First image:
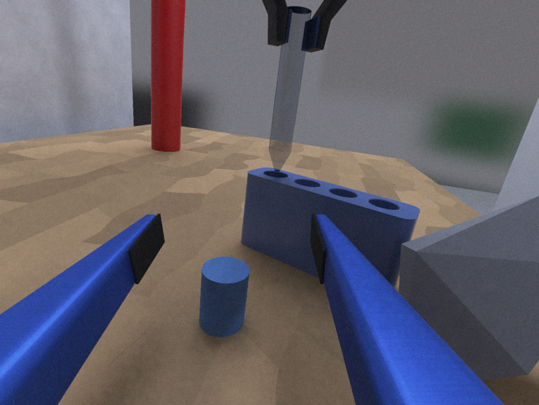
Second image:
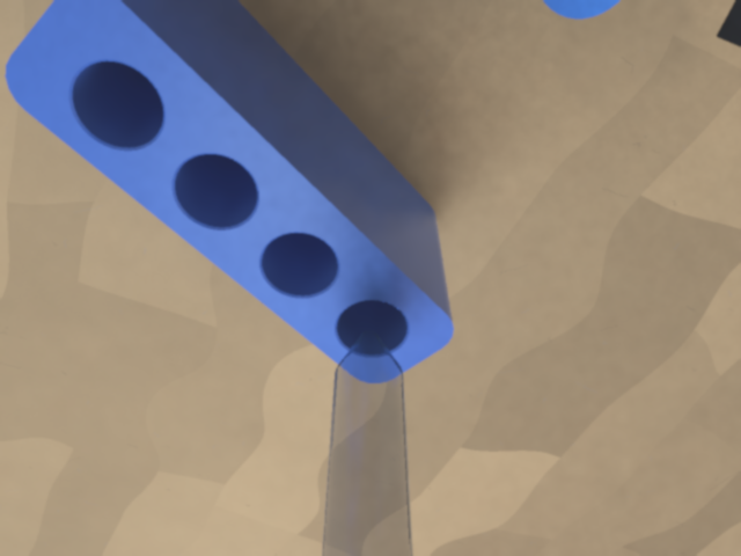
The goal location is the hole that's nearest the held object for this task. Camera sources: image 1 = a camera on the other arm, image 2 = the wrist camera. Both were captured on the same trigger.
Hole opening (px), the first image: [275, 173]
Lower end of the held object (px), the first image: [277, 170]
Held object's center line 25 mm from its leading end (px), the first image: [281, 136]
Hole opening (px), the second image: [372, 329]
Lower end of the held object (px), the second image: [369, 336]
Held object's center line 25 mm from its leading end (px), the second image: [368, 409]
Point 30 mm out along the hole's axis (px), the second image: [371, 417]
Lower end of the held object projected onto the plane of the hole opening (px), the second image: [369, 329]
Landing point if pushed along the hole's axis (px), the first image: [276, 174]
